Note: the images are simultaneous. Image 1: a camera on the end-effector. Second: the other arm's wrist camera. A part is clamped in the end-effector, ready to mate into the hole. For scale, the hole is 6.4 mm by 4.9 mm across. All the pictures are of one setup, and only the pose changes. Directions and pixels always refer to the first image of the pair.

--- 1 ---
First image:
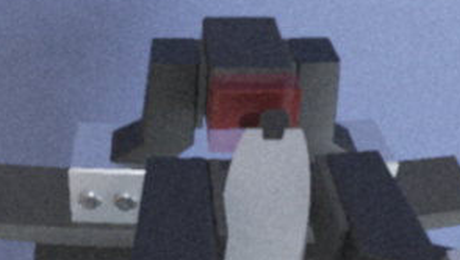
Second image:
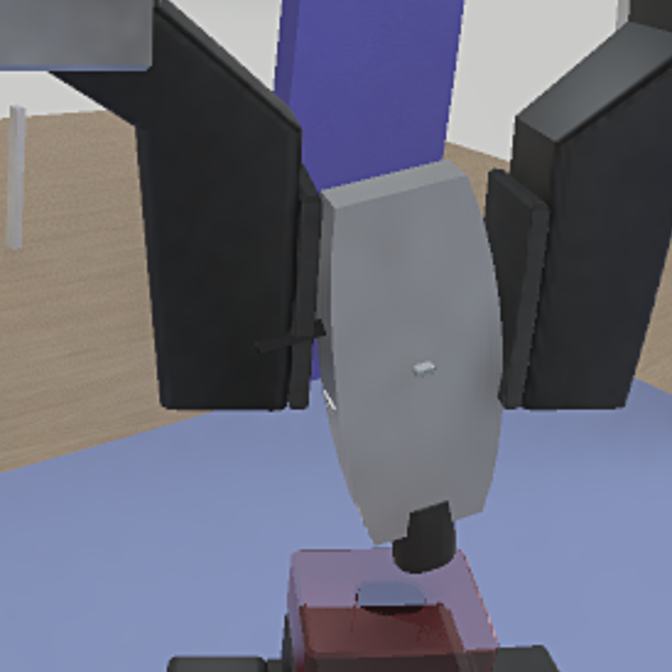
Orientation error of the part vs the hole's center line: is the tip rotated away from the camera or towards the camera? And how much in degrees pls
Towards, 4°
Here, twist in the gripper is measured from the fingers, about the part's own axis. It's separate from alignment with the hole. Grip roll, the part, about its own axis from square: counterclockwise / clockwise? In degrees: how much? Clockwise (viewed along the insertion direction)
Counterclockwise, 10°
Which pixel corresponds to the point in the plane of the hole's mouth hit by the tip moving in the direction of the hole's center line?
[273, 110]
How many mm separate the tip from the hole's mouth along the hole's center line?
2.2 mm

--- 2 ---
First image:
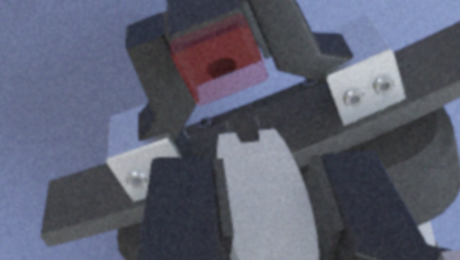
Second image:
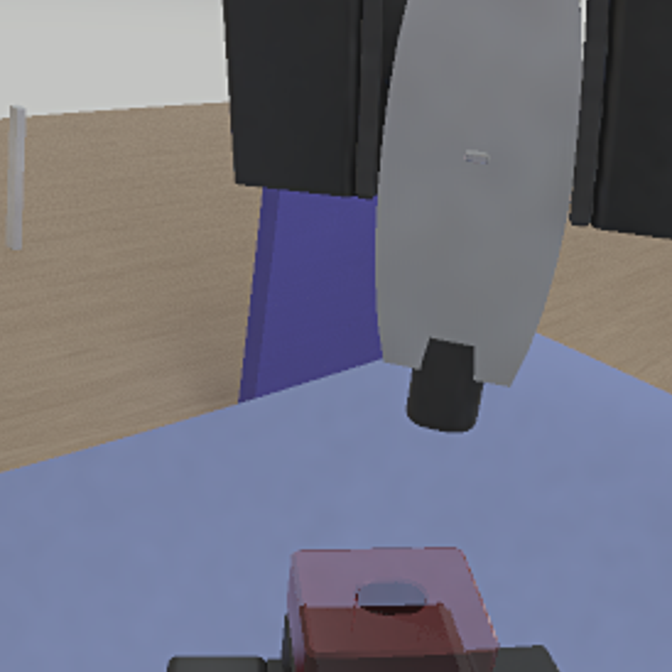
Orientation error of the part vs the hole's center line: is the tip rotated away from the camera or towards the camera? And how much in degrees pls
Towards, 3°
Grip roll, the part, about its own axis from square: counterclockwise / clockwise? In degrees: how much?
Counterclockwise, 3°
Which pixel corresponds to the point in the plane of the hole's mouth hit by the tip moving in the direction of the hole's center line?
[229, 65]
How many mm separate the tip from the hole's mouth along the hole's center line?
18.3 mm

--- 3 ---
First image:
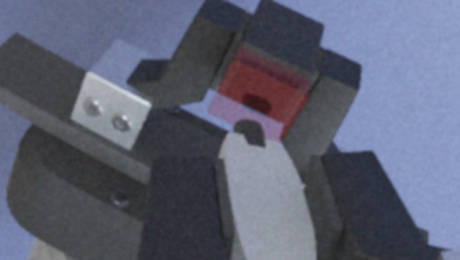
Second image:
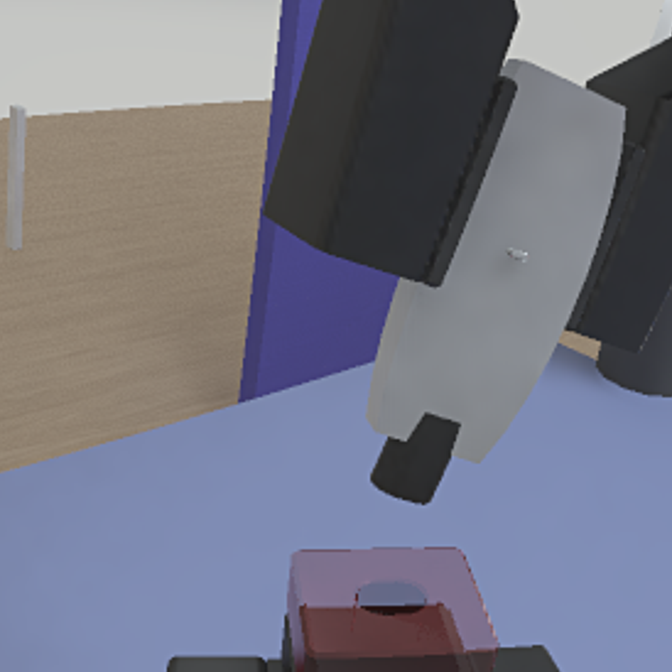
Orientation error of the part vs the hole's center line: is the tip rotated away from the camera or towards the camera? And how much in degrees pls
Away, 6°
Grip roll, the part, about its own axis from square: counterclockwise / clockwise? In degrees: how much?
Clockwise, 16°
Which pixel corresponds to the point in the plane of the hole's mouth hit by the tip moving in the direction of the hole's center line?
[258, 98]
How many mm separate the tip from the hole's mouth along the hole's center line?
10.0 mm

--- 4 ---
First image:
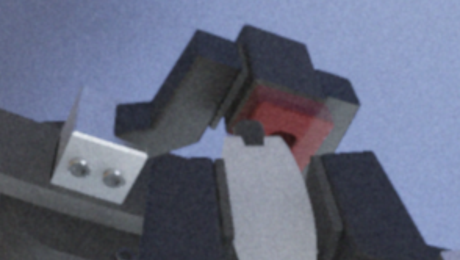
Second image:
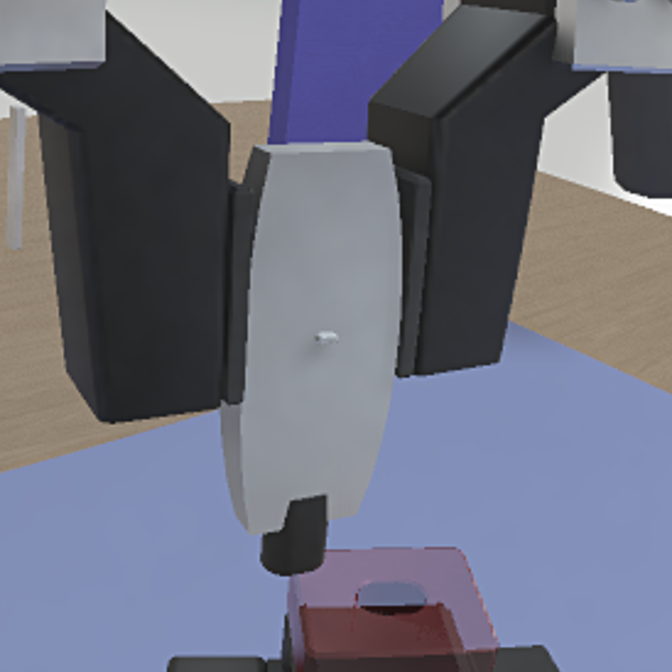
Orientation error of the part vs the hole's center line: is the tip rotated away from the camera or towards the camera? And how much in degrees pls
Away, 2°
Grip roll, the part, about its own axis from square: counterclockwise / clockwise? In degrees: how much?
Clockwise, 1°
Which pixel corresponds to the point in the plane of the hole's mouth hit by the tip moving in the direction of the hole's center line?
[246, 120]
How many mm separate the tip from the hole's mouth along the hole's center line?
2.2 mm

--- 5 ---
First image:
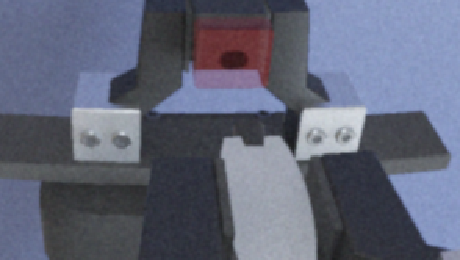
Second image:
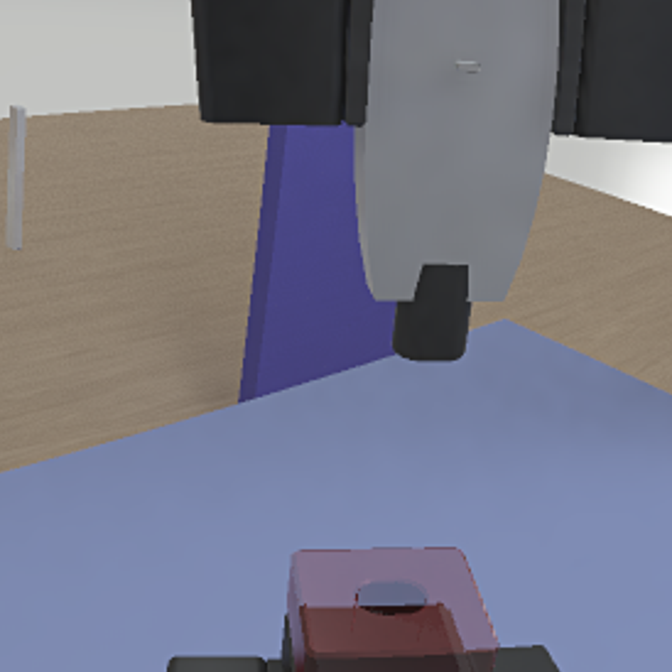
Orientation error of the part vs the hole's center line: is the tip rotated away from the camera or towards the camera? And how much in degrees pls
0°
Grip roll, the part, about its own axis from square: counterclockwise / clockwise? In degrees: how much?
0°
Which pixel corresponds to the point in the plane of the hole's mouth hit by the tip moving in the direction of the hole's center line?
[233, 60]
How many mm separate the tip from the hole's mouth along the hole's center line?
24.3 mm
